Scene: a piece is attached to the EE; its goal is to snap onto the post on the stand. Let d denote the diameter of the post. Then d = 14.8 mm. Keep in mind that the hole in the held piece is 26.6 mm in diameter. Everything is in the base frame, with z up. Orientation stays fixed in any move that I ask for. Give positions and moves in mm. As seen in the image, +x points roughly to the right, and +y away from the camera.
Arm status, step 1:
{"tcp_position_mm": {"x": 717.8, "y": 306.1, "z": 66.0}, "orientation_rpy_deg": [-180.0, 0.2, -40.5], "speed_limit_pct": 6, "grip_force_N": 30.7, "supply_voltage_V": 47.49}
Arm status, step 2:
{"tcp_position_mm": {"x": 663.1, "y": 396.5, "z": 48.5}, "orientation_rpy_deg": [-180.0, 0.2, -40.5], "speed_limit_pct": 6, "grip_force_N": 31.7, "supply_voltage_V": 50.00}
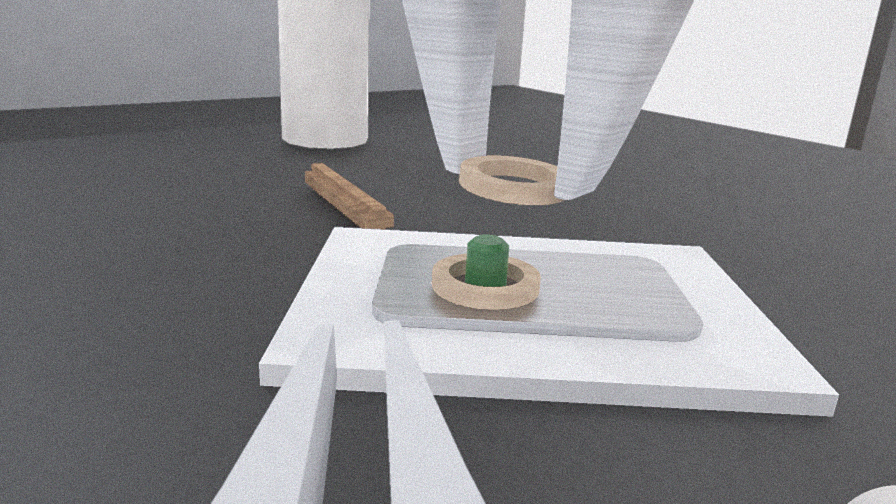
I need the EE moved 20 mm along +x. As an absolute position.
{"x": 683.1, "y": 396.5, "z": 48.5}

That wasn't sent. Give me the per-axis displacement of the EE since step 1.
{"x": -54.7, "y": 90.4, "z": -17.5}

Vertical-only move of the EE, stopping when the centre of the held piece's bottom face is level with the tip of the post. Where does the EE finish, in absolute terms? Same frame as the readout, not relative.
{"x": 663.1, "y": 396.5, "z": 30.7}
